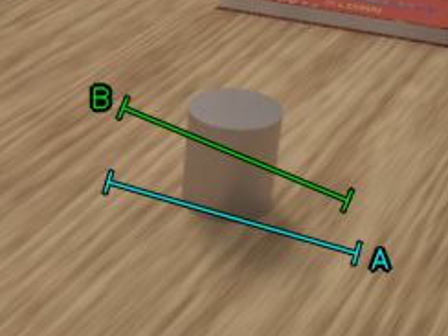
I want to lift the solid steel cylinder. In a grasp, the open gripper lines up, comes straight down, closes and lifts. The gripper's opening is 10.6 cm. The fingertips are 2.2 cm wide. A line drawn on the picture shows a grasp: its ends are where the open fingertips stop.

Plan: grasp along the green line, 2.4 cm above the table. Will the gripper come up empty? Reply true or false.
false
